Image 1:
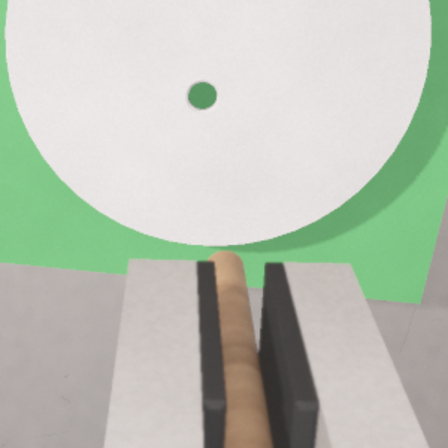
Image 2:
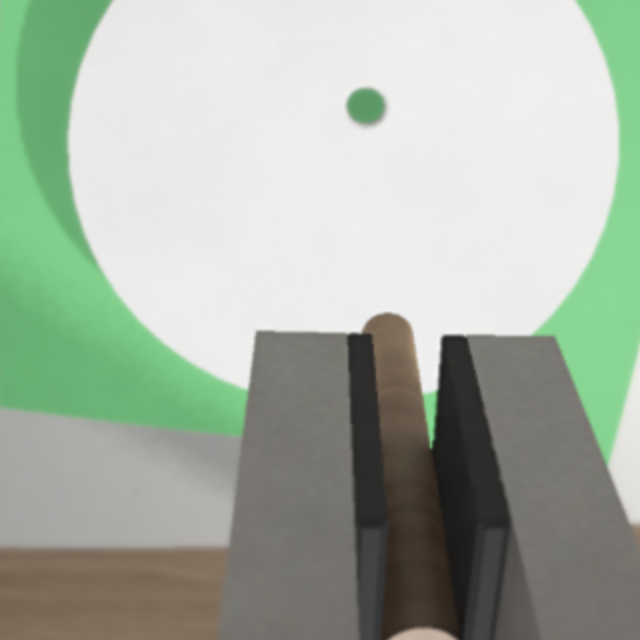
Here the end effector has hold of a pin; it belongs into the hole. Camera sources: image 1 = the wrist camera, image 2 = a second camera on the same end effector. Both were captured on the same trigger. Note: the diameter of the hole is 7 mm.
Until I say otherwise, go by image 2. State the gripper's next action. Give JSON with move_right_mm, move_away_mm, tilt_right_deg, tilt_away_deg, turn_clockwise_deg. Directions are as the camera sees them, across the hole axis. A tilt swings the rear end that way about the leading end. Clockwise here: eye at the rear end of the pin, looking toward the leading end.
{"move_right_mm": 0.7, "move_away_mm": 0.3, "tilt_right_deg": 0, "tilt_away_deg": 0, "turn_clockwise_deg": 0}
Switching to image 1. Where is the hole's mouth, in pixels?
[202, 97]
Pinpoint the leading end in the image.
[224, 268]
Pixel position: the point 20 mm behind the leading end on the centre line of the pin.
[233, 349]
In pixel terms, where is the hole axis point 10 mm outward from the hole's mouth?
[204, 108]
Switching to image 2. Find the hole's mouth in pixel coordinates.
[365, 107]
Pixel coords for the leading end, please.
[387, 336]
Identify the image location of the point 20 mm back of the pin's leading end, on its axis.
[398, 444]
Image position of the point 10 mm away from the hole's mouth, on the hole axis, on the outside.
[367, 122]
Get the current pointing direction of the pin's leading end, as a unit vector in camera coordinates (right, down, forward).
[-0.01, -0.37, 0.93]
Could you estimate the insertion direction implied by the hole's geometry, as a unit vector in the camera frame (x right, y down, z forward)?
[-0.01, -0.37, 0.93]
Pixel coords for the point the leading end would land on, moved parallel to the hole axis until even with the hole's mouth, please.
[361, 105]
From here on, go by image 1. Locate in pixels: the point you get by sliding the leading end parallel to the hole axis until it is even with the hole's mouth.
[205, 97]
